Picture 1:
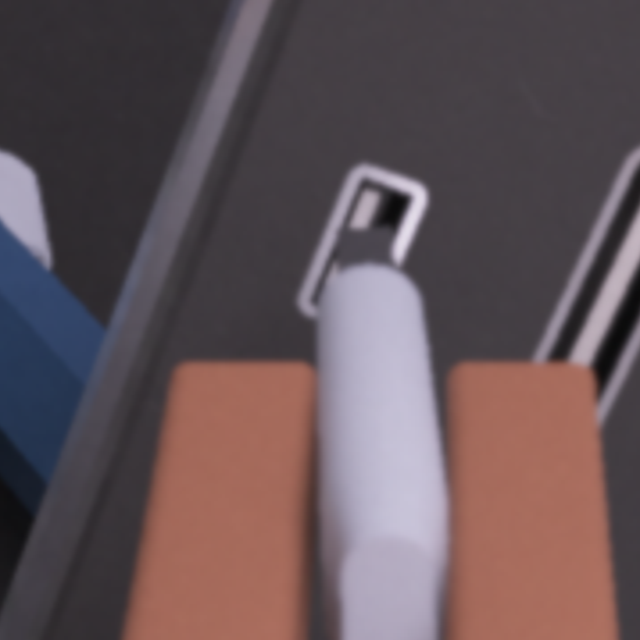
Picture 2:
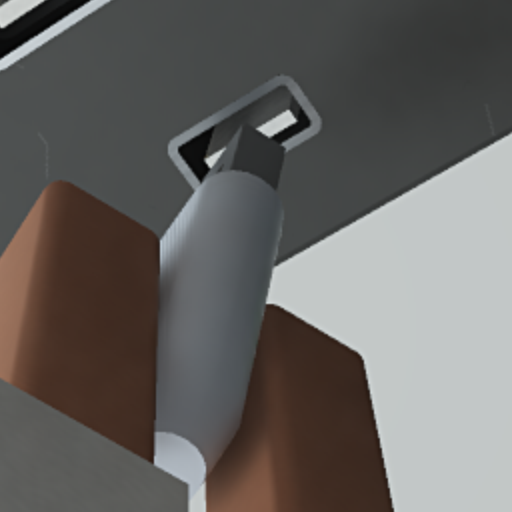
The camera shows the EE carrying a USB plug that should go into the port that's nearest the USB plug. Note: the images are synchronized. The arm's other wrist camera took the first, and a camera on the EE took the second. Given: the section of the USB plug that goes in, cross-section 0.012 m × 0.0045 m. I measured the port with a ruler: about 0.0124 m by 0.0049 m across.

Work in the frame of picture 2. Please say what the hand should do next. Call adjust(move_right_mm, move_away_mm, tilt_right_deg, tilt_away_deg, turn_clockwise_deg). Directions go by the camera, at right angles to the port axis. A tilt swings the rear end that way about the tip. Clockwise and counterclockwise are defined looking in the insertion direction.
adjust(0.1, -0.1, 0, 0, 23)
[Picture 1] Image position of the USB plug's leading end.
(365, 297)
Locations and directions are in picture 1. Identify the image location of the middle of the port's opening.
(361, 249)
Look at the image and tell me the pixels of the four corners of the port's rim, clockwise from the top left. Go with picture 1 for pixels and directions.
(361, 174), (416, 194), (361, 322), (307, 303)
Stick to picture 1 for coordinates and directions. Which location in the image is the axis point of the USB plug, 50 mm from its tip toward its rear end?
(388, 610)
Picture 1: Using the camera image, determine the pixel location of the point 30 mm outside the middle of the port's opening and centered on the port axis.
(372, 399)
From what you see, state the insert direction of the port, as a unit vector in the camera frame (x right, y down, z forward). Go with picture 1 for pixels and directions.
[-0.06, -0.45, 0.89]
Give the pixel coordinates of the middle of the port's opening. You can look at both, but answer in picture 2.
(244, 136)
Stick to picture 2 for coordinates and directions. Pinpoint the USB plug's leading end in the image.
(229, 185)
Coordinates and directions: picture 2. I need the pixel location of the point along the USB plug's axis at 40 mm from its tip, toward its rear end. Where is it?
(165, 415)
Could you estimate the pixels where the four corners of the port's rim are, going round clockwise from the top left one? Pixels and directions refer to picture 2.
(175, 148), (284, 82), (313, 124), (204, 188)
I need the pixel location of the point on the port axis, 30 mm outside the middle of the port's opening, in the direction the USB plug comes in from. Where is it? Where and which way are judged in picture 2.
(203, 281)
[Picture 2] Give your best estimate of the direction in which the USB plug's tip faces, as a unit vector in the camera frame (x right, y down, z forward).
[0.13, -0.47, 0.87]
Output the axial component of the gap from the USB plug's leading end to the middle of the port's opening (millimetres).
10.9 mm
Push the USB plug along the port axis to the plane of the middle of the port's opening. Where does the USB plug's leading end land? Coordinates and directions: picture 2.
(242, 137)
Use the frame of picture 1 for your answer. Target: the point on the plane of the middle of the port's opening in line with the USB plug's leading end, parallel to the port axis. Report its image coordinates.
(361, 248)
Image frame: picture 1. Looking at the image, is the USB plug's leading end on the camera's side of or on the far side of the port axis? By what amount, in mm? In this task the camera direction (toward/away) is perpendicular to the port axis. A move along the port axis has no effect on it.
camera's side, 0.2 mm
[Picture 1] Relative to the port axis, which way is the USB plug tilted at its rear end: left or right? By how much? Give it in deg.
0°
